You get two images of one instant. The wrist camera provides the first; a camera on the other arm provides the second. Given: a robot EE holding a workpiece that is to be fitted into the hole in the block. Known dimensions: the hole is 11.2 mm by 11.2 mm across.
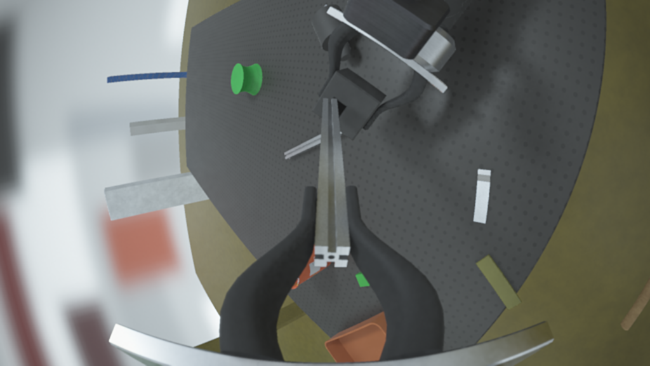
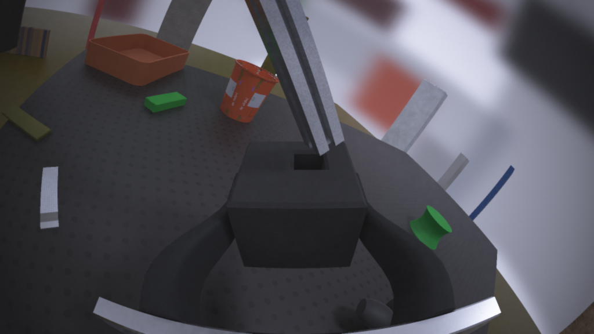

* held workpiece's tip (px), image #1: (329, 104)
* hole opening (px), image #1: (336, 108)
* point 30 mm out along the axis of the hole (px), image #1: (323, 118)
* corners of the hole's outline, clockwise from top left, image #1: (334, 98), (346, 106), (338, 117), (327, 109)
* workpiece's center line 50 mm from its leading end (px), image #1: (330, 133)
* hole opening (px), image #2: (309, 159)
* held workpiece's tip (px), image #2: (324, 142)
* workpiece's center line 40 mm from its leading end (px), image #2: (281, 25)
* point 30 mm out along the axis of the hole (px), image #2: (311, 76)
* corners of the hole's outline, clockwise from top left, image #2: (294, 151), (323, 151), (326, 168), (293, 168)
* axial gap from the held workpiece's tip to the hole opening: 8 mm
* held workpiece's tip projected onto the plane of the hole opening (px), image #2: (322, 162)
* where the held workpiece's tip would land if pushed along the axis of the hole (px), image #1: (333, 102)
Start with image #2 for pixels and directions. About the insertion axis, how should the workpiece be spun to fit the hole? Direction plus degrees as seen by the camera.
CW 28°
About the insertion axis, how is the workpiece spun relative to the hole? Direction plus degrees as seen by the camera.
CCW 28°
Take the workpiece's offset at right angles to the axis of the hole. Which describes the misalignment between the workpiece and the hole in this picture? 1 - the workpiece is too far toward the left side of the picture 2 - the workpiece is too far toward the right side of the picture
2
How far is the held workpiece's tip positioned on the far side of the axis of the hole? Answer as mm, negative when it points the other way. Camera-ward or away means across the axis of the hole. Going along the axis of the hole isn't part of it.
-2
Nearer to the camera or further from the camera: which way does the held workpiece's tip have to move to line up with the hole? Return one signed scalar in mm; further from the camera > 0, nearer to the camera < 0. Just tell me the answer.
+2
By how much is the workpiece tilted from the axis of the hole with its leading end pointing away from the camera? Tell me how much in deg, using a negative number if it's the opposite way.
+7
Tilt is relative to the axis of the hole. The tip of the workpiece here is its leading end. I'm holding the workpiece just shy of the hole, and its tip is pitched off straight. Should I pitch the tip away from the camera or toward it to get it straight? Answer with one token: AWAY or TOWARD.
TOWARD
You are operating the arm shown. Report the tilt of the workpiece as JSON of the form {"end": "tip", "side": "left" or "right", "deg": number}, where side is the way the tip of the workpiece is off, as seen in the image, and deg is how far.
{"end": "tip", "side": "right", "deg": 19}
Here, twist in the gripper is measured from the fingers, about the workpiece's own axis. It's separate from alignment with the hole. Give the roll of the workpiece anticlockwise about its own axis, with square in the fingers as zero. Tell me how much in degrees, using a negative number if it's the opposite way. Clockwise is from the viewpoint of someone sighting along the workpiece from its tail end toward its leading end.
-4
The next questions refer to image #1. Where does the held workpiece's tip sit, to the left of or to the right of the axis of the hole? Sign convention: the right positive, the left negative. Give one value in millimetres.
-3
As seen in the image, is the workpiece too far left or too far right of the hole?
Too far left
